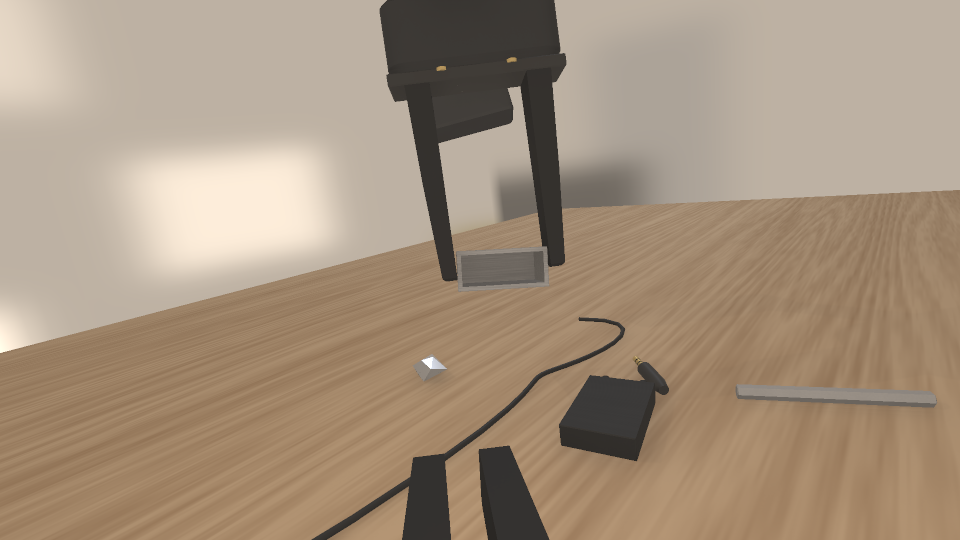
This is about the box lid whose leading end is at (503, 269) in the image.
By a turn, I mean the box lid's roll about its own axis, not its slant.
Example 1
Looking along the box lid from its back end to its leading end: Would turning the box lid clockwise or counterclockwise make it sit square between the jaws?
Clockwise
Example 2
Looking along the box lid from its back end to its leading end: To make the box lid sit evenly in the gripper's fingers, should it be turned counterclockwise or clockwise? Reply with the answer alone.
Clockwise
